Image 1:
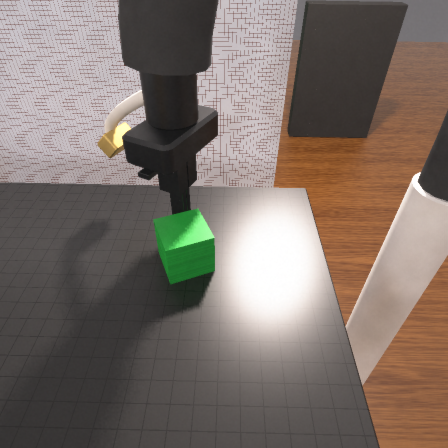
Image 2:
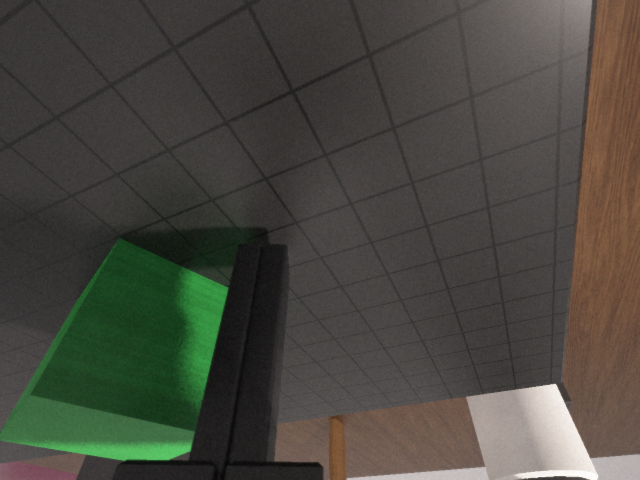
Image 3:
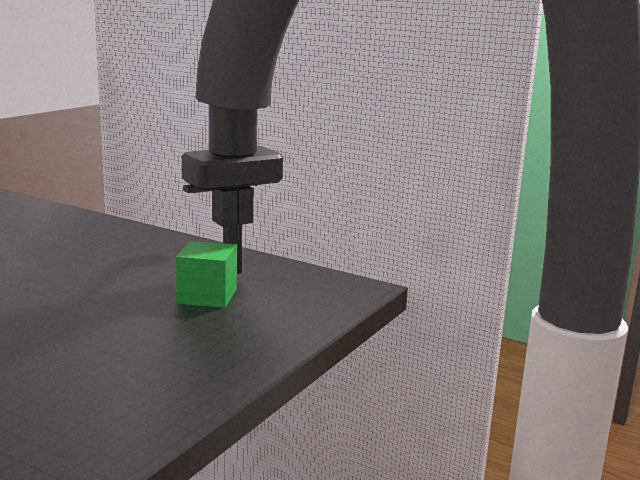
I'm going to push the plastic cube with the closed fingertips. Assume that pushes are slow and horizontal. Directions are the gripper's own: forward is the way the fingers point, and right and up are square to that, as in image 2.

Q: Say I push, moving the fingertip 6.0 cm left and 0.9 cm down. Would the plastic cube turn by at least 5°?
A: Yes

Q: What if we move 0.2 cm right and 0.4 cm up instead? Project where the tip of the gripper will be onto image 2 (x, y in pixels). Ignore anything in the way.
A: (271, 254)
